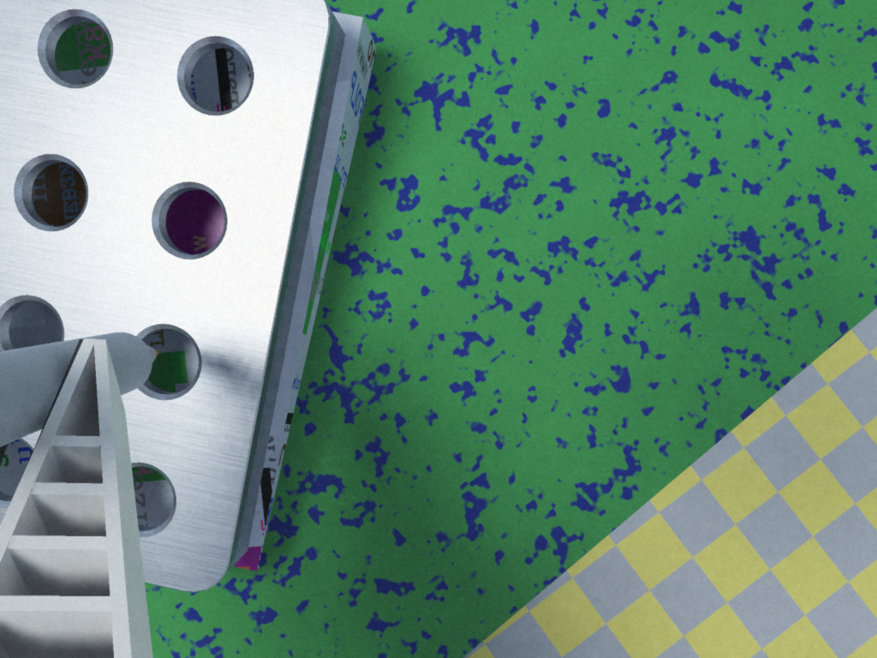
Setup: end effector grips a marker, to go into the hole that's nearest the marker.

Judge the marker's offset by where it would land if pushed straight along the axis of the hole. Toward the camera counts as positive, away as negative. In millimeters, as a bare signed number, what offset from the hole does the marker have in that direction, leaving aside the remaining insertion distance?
2
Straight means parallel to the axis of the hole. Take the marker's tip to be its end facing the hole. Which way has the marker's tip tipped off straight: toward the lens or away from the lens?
Away from the lens, by 8°.
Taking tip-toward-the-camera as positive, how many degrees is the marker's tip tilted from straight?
-8 degrees
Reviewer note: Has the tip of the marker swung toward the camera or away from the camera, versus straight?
The tip has swung 8° away from the camera.
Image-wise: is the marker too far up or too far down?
Too far up
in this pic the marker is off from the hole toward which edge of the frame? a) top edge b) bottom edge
a
